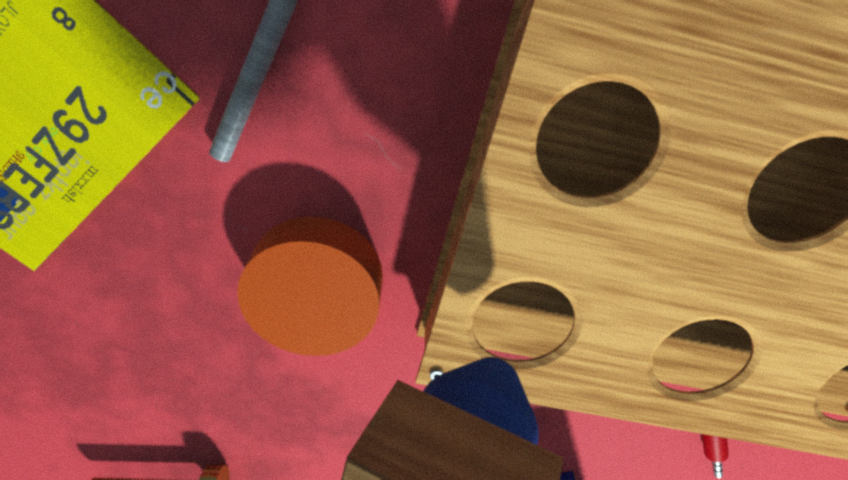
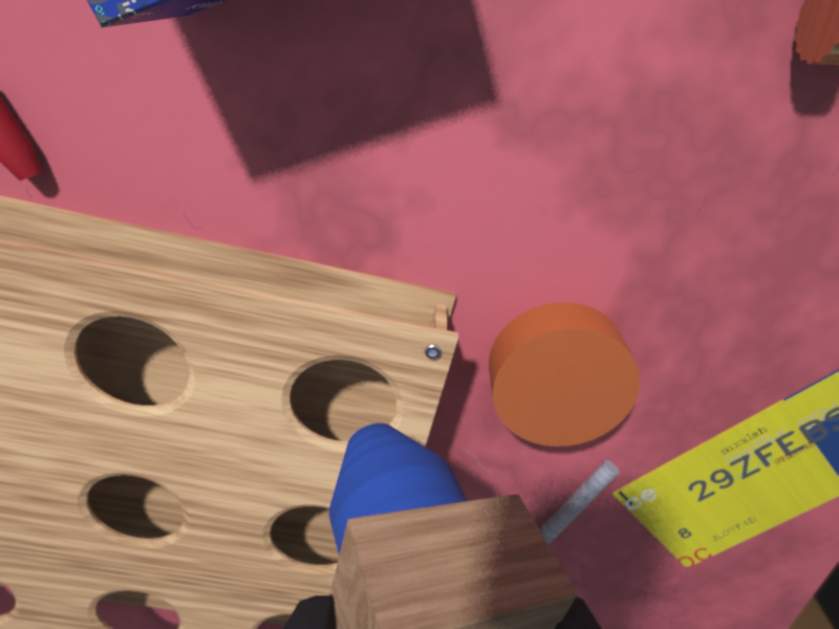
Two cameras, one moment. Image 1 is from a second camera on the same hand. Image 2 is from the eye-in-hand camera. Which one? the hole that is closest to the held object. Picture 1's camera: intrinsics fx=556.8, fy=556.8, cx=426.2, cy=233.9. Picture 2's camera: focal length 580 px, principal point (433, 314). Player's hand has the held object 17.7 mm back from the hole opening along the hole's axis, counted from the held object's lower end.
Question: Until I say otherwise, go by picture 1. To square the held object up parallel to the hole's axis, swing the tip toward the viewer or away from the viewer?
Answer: Toward
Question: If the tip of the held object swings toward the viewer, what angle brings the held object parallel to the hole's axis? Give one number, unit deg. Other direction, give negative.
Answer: 10.4
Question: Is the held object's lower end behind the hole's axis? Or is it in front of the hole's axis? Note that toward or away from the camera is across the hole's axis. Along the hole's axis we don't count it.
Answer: Behind
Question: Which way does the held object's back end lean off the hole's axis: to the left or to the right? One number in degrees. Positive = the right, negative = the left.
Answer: -18.7
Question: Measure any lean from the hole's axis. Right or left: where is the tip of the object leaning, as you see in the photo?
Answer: right
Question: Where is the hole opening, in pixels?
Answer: (523, 325)
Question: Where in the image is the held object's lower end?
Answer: (495, 377)
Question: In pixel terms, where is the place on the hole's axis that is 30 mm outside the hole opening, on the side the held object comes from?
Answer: (542, 405)
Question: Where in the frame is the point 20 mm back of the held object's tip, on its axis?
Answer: (473, 429)
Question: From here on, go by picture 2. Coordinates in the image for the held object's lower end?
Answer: (372, 442)
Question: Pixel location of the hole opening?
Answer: (342, 406)
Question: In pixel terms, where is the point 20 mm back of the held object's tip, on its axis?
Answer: (396, 507)
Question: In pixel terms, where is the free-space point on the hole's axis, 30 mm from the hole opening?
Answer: (324, 488)
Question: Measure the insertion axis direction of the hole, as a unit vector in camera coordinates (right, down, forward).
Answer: [0.00, -0.50, 0.87]
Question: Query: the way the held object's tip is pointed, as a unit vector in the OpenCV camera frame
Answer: [-0.35, -0.55, 0.76]
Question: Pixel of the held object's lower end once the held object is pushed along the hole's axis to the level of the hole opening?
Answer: (378, 397)
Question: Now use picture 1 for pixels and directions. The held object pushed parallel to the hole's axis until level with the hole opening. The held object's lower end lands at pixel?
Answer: (488, 333)
